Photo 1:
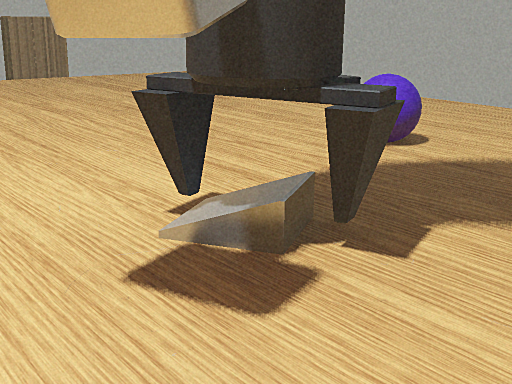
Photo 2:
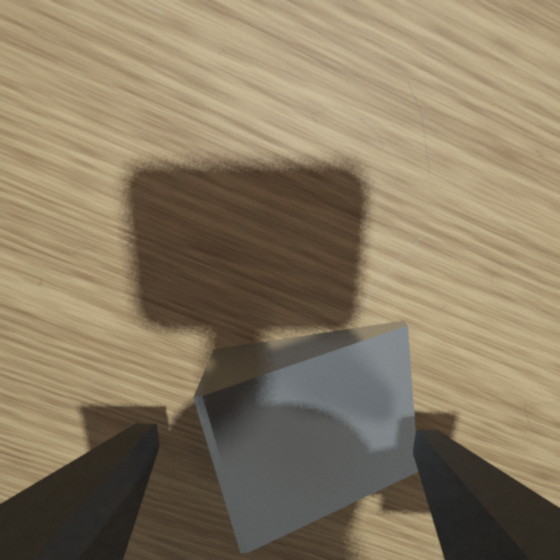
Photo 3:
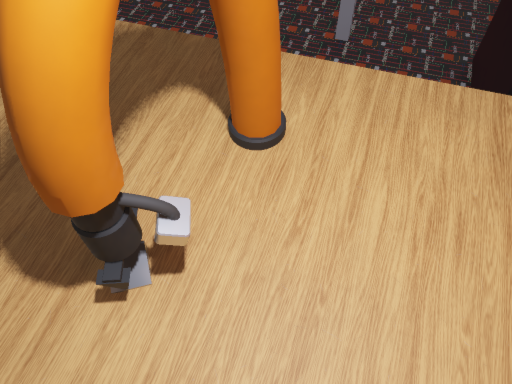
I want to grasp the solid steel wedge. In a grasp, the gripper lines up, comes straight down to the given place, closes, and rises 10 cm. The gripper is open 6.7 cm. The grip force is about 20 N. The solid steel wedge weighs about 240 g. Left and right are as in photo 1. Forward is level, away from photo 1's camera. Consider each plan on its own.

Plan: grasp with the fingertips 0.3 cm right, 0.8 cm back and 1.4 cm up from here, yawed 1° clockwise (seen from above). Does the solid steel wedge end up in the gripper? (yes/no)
no

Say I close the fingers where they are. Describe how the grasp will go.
It slips out of the fingers as they lift.

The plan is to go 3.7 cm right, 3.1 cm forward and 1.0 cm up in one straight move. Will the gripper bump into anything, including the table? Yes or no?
No
